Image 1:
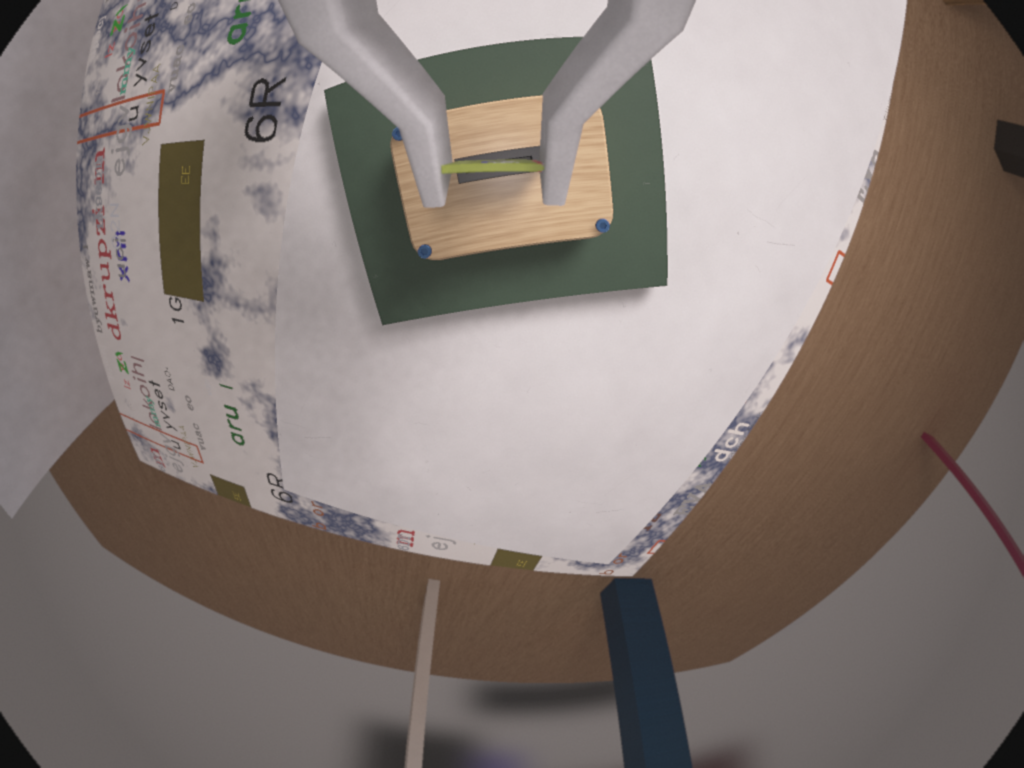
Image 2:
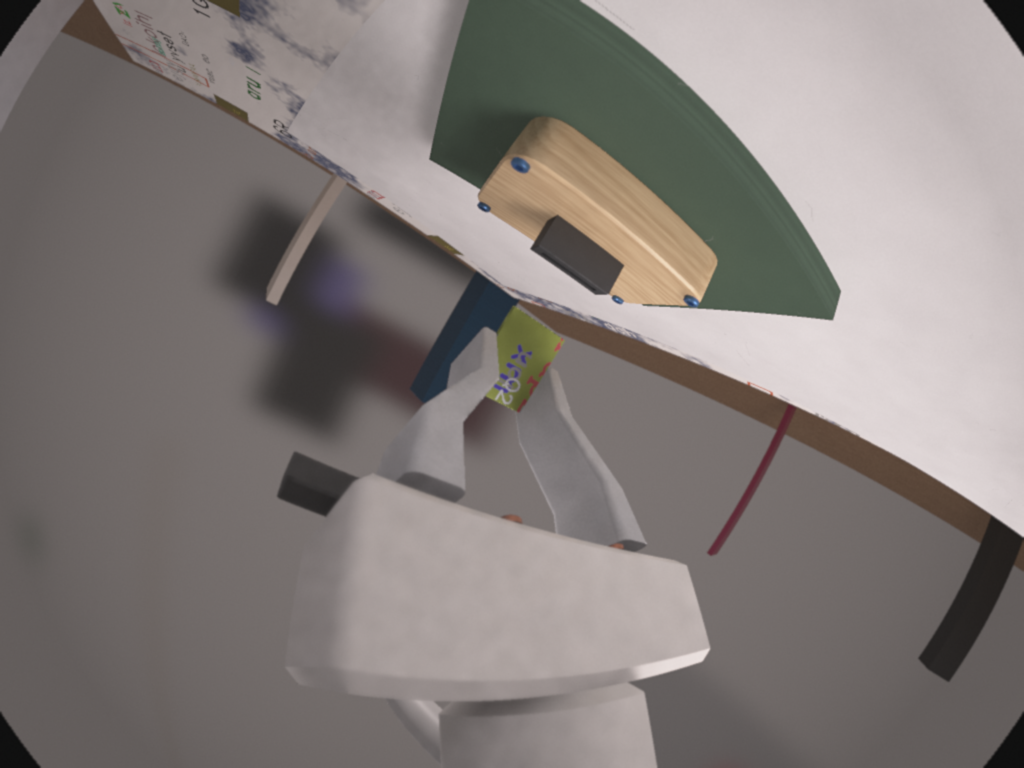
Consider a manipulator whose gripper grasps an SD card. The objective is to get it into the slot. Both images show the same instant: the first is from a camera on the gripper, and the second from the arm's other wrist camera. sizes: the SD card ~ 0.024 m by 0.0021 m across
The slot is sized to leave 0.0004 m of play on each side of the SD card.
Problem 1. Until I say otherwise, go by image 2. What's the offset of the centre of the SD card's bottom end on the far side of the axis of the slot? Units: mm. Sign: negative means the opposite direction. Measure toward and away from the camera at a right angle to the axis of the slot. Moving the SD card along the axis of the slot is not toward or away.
0

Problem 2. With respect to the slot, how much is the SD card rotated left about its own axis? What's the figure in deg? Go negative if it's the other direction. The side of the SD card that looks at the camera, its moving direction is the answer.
-9

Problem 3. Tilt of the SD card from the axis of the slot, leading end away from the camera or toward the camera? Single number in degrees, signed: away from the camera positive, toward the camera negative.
-2
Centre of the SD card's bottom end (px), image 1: (497, 162)
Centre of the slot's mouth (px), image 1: (498, 164)
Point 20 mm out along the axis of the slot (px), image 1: (497, 163)
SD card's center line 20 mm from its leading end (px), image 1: (494, 165)
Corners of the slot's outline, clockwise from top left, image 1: (464, 166), (532, 155), (533, 163), (466, 173)
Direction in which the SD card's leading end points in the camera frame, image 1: [0.00, -0.58, 0.81]
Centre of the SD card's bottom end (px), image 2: (540, 323)
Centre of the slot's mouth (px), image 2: (569, 271)
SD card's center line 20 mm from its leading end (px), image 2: (510, 371)
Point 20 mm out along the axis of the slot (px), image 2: (542, 318)
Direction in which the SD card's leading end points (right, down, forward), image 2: [0.52, -0.85, -0.08]
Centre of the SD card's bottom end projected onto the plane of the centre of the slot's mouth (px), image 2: (569, 272)
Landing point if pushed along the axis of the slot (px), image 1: (499, 163)

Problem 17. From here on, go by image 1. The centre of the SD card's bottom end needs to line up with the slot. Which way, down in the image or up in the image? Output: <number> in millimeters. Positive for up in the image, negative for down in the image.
0
